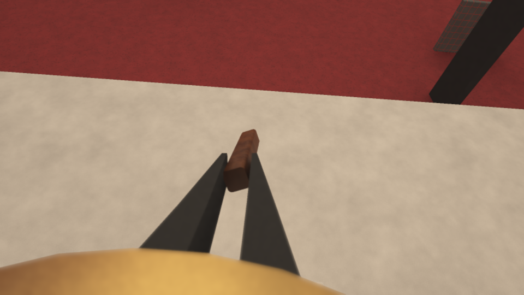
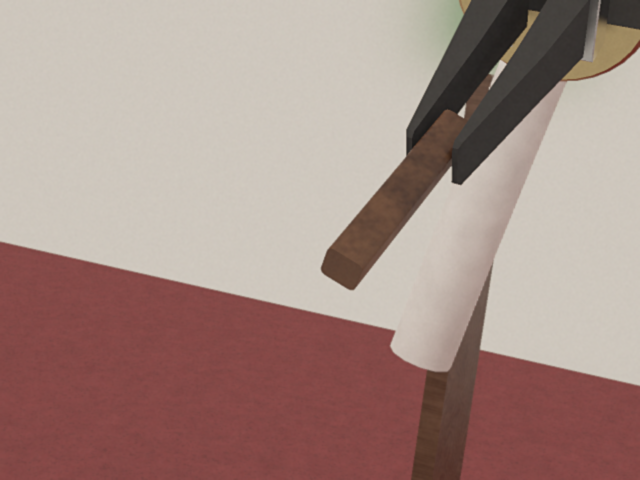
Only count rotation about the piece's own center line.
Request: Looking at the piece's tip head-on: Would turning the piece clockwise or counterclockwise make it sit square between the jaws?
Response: counterclockwise
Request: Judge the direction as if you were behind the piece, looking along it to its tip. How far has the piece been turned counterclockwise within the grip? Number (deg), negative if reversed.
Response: 18
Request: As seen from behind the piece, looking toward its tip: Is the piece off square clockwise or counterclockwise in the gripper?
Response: counterclockwise
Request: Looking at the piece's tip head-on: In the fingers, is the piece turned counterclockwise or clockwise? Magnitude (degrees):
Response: clockwise, 18°
